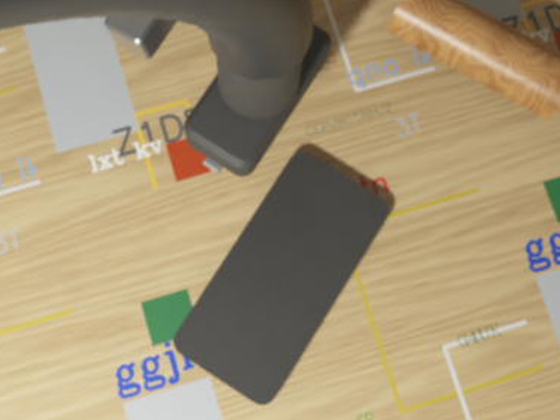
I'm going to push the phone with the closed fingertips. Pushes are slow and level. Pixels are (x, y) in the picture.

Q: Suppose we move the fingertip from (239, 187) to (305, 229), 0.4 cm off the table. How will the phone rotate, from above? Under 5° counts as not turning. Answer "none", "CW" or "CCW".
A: CW

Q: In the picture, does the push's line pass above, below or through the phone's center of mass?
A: Above it

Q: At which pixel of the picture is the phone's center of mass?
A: (282, 275)
